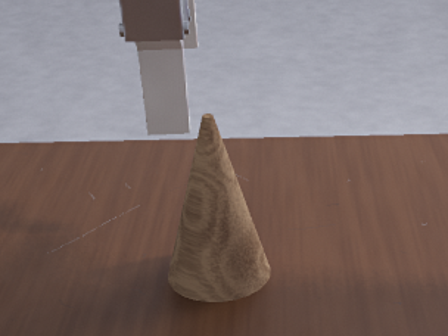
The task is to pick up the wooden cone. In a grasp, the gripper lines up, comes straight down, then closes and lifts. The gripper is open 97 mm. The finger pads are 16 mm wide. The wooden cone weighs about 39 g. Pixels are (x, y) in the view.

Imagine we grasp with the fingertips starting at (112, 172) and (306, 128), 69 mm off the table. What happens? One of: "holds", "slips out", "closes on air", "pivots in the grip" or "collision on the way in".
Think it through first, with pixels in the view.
Way in: clear.
The fingers overlap it by 16 mm from their tips.
Width at the pads: 13 mm
Once gripped, the pads press on it about 15° from head-on.
Weight: about 39 g
Center of mass: (216, 233), 0 mm horizontally from the middle of where it's gripped
The pads can hold that.
Answer: holds
